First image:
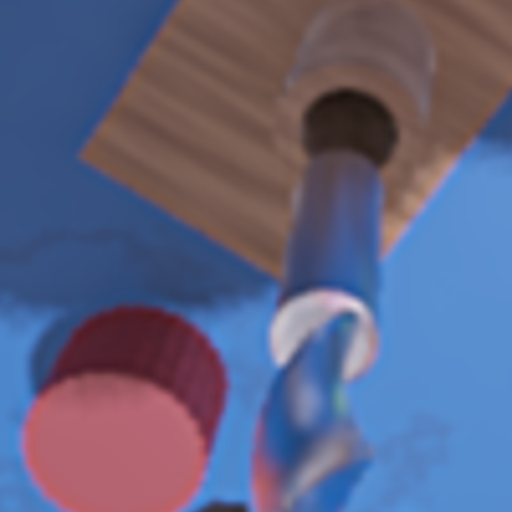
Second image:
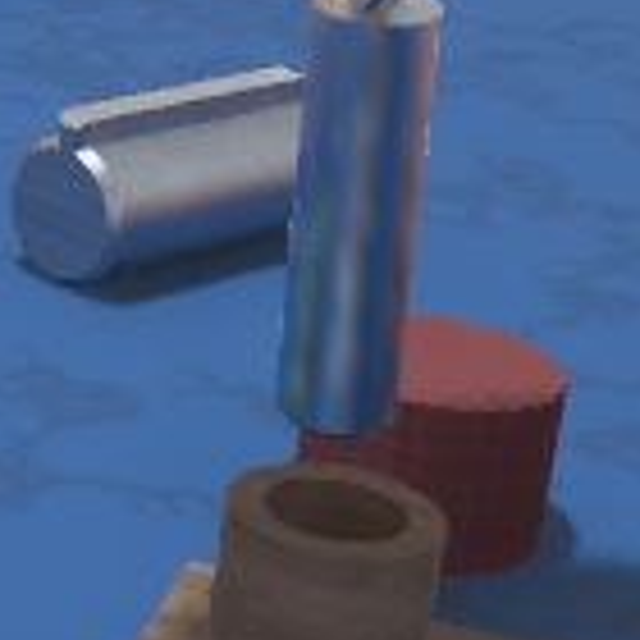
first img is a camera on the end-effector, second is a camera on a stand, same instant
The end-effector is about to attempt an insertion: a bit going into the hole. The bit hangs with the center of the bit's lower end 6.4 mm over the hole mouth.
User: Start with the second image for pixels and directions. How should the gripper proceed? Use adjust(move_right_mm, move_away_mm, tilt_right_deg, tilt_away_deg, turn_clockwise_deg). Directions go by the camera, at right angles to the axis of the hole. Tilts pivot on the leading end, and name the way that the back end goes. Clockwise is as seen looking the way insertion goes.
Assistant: adjust(1.2, -3.4, 2, 5, 0)

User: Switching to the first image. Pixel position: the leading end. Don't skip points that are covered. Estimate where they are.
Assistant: (340, 186)

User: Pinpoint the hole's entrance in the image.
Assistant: (348, 134)

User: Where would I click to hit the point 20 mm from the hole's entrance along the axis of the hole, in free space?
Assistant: (328, 214)

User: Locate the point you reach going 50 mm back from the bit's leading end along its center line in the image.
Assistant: (315, 436)

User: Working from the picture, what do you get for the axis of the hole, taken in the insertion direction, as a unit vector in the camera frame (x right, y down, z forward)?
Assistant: [0.07, -0.36, 0.93]

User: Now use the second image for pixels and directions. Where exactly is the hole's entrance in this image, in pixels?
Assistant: (335, 509)

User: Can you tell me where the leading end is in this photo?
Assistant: (334, 416)

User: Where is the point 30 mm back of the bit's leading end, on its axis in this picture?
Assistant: (371, 63)

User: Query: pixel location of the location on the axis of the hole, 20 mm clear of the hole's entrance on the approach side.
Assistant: (372, 273)

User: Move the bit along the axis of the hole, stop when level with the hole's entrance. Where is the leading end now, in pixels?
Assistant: (323, 489)

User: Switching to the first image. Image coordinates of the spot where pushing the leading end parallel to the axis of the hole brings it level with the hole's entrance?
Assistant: (346, 162)

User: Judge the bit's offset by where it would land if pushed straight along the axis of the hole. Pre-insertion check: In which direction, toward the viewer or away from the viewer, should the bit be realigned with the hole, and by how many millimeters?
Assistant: Toward the viewer, 3.6 mm

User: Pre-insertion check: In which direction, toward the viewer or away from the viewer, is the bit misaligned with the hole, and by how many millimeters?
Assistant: Away from the viewer, 3.6 mm
